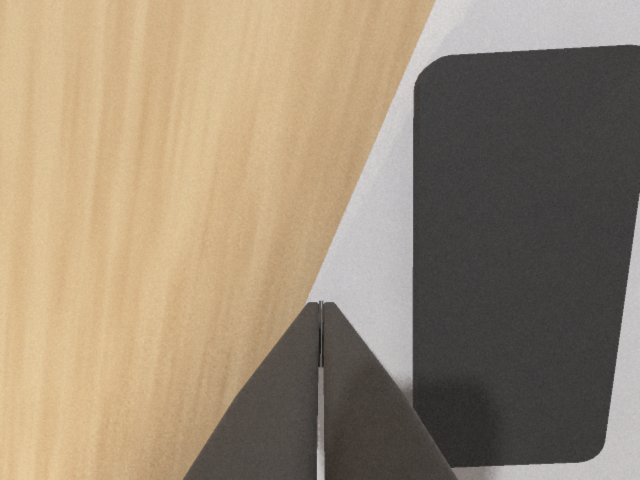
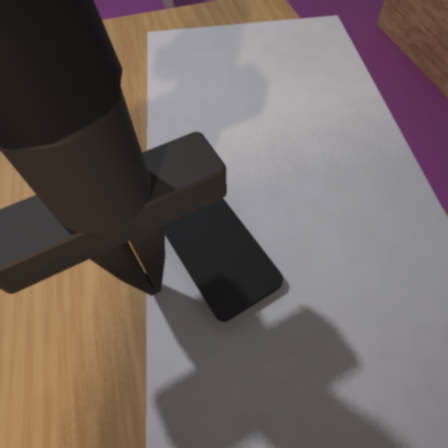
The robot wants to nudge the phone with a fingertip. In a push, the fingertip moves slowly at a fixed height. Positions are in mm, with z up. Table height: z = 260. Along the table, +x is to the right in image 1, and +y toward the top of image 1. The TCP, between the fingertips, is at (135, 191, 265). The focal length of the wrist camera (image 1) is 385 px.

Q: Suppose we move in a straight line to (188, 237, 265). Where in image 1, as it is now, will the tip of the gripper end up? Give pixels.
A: (473, 196)

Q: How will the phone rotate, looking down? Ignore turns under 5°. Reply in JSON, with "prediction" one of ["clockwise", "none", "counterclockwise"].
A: {"prediction": "clockwise"}
